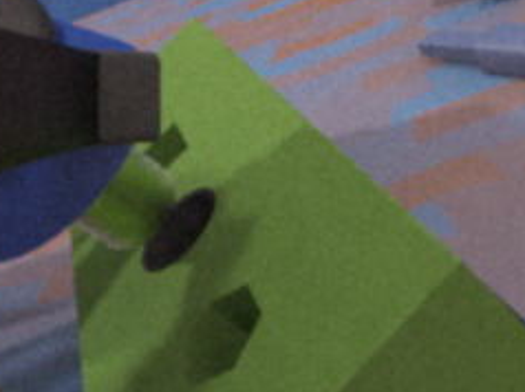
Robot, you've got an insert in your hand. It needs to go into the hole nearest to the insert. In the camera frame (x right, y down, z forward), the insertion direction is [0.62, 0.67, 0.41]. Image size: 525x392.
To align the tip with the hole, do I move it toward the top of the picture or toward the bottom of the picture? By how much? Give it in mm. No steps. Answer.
1.5 mm up

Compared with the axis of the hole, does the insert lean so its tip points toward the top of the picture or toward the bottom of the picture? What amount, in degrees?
3° up

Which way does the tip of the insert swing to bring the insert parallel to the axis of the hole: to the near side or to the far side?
near side

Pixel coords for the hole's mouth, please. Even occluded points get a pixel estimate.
(178, 228)

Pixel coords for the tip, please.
(140, 209)

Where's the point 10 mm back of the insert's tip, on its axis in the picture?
(102, 182)

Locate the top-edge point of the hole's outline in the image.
(208, 191)

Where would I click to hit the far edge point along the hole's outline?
(163, 216)

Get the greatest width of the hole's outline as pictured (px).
98

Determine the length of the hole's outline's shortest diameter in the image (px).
40

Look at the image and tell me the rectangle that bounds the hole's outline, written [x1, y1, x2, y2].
[143, 190, 213, 269]

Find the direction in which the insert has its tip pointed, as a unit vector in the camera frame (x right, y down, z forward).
[0.47, 0.59, 0.66]

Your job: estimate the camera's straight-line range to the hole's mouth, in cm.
13.7 cm

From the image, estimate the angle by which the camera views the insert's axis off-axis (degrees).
51

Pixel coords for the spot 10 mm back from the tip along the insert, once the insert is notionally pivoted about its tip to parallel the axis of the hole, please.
(98, 174)

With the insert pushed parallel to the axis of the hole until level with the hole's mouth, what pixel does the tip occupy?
(171, 233)

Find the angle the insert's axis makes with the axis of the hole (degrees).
18
